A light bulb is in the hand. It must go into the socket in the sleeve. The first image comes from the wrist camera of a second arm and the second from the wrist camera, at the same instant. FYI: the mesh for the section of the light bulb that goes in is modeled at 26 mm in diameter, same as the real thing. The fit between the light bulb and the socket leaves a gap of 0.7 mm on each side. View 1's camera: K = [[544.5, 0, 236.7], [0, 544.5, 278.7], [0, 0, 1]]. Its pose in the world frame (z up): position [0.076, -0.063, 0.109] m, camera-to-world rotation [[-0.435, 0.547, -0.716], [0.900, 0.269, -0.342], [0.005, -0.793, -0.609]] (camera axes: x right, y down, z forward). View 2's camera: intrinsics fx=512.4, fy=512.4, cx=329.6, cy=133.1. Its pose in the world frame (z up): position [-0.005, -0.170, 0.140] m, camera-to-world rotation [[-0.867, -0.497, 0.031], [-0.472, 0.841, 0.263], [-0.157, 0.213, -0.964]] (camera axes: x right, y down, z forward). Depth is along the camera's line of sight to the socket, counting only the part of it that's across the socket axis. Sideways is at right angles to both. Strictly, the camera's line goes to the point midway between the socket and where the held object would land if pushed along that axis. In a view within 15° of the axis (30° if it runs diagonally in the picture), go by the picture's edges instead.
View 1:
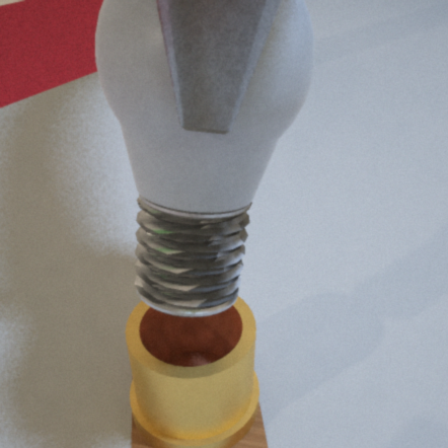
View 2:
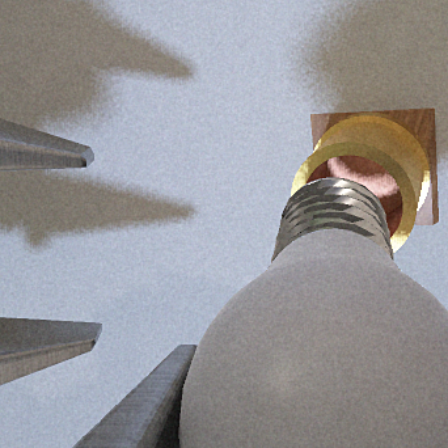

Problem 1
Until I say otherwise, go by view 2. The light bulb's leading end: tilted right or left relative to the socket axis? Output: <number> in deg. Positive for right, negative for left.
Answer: -14.6
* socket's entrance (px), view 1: (191, 326)
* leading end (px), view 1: (187, 291)
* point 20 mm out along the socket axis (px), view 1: (187, 269)
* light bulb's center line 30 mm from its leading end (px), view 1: (197, 172)
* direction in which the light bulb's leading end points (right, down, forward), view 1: [-0.11, 0.87, 0.47]
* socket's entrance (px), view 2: (351, 204)
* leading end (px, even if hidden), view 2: (333, 223)
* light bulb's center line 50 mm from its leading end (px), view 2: (333, 386)
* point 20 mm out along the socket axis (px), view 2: (335, 234)
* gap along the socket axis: 14.5 mm
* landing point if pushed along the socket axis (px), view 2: (345, 202)
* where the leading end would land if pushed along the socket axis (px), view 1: (189, 331)
